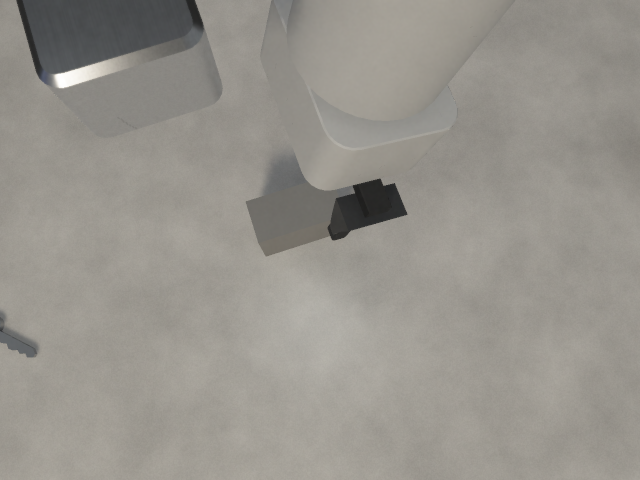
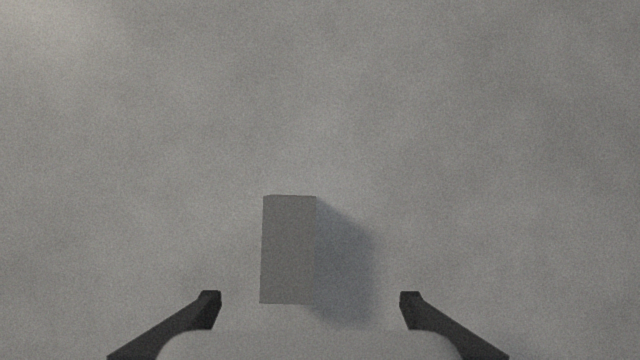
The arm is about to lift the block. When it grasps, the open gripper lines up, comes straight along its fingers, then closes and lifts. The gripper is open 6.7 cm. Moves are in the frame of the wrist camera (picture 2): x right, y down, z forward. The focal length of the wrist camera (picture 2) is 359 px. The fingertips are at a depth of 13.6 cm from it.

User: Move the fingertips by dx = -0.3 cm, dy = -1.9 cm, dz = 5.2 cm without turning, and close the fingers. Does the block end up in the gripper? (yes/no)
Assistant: yes

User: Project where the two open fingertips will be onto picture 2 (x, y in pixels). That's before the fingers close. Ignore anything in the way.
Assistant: (242, 229) and (371, 230)
